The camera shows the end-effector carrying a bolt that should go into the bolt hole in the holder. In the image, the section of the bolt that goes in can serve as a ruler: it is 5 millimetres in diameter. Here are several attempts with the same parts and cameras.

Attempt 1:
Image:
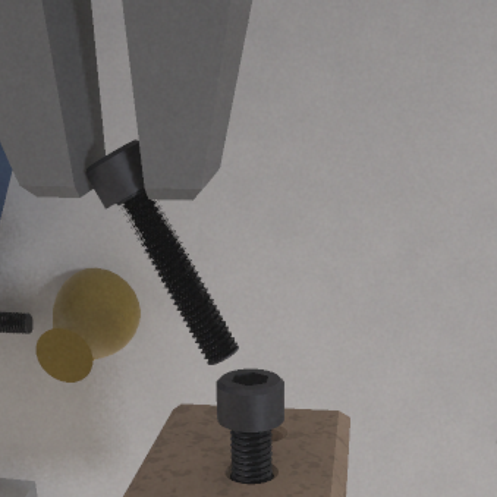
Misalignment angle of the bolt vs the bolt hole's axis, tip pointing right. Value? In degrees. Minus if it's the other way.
27.2
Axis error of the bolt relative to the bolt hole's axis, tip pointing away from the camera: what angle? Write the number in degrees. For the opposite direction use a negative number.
-3.5
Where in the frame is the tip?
(223, 356)
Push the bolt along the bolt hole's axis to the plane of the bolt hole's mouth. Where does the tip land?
(225, 413)

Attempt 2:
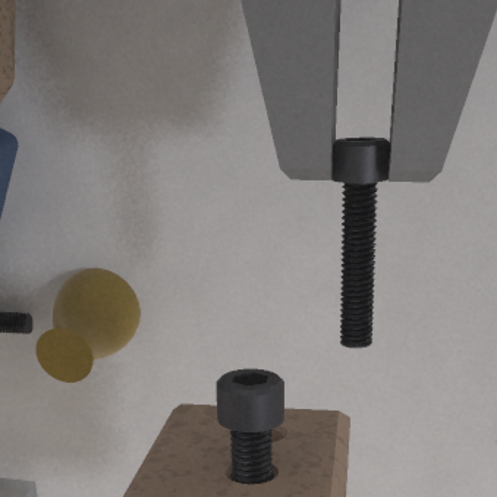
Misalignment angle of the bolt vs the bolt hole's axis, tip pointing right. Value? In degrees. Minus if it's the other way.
1.7
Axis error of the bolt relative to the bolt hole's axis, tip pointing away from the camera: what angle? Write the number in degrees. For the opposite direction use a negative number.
0.0
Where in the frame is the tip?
(356, 343)
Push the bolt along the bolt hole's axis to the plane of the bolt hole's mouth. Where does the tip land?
(353, 381)

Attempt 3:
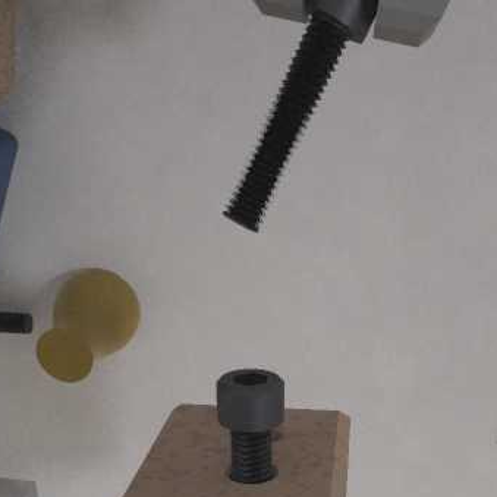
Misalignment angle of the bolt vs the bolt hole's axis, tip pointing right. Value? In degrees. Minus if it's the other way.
-27.3
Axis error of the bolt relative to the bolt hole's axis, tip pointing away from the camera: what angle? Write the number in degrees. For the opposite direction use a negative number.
-5.2
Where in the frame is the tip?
(240, 223)
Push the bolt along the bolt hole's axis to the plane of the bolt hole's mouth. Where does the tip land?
(244, 422)

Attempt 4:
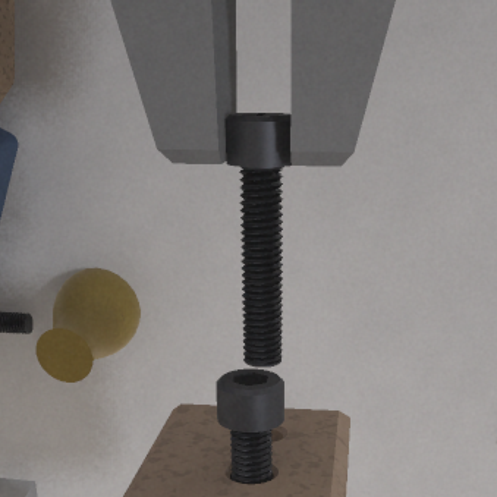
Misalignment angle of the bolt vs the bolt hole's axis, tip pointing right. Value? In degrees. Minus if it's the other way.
0.0
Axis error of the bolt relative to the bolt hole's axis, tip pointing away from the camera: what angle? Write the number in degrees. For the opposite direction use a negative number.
0.0
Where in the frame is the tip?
(262, 361)
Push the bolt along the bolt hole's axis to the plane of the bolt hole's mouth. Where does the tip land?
(263, 432)

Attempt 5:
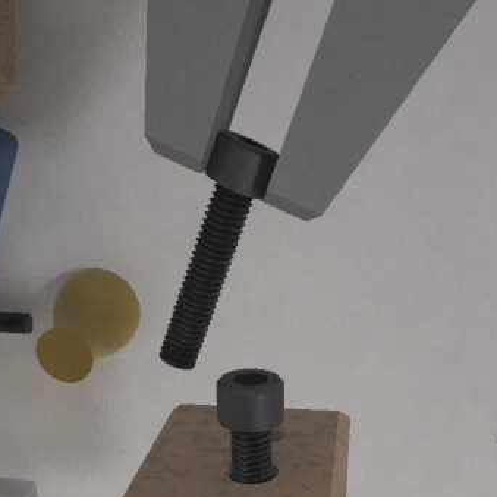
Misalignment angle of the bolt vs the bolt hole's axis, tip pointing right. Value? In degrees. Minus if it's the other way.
-21.4
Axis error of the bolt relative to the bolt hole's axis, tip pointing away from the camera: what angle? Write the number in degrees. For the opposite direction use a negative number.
3.4
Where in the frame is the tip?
(176, 361)
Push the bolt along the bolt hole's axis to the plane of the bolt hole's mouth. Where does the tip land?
(180, 423)

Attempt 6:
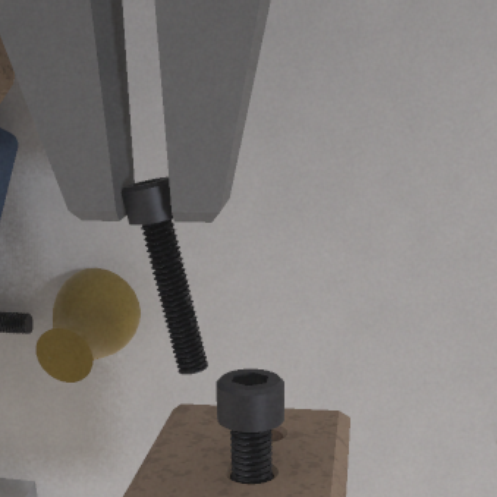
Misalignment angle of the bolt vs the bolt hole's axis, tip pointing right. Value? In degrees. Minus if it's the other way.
10.7
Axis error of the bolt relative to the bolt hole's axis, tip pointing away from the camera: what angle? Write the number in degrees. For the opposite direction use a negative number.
-1.5
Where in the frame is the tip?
(193, 369)
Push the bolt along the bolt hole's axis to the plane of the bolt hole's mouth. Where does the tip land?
(193, 372)

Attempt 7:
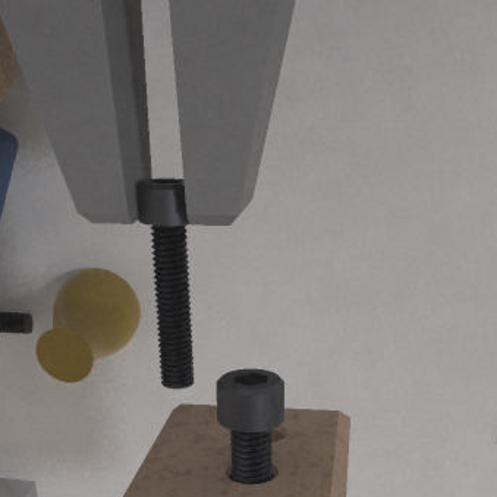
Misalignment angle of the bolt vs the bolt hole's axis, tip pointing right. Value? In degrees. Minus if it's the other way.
-0.5
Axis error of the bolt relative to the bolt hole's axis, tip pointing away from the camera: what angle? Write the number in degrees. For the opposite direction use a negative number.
-0.2
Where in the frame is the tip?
(177, 383)
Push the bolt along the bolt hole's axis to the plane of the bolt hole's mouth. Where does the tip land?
(178, 391)

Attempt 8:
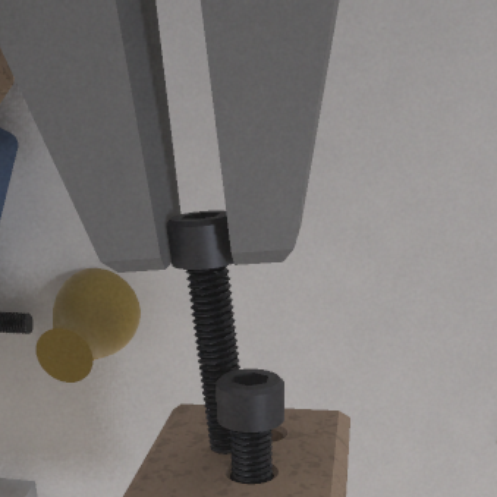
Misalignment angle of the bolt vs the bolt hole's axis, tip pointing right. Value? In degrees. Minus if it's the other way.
4.8
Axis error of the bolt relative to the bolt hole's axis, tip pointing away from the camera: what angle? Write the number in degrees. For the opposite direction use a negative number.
-0.8
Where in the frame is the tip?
(229, 446)
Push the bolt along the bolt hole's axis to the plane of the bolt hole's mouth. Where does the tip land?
(229, 448)
